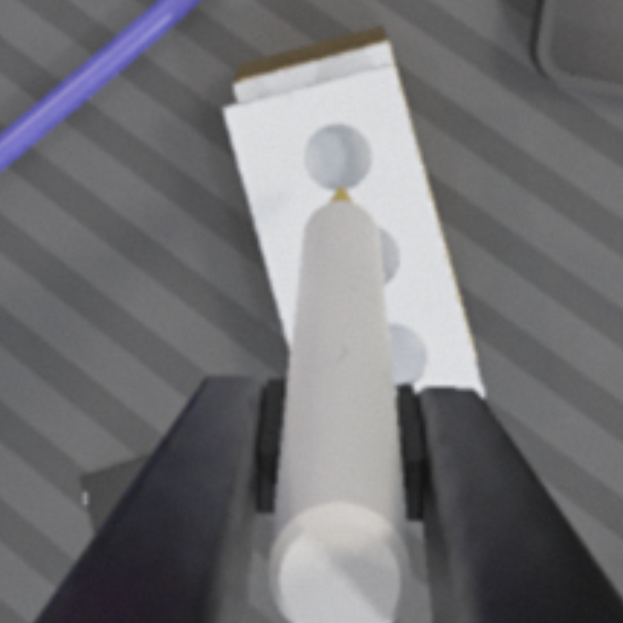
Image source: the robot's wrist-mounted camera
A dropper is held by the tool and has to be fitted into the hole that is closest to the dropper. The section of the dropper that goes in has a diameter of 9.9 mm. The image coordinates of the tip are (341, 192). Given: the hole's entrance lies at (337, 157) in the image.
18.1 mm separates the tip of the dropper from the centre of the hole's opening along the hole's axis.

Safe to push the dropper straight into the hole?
Yes. It's lined up and straight, so push it straight in.

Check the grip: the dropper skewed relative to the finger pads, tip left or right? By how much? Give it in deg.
0°
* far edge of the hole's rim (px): (338, 191)
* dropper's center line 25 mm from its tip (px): (341, 247)
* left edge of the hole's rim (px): (303, 157)
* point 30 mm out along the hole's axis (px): (337, 211)
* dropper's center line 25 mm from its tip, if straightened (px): (341, 246)
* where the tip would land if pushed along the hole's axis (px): (341, 161)
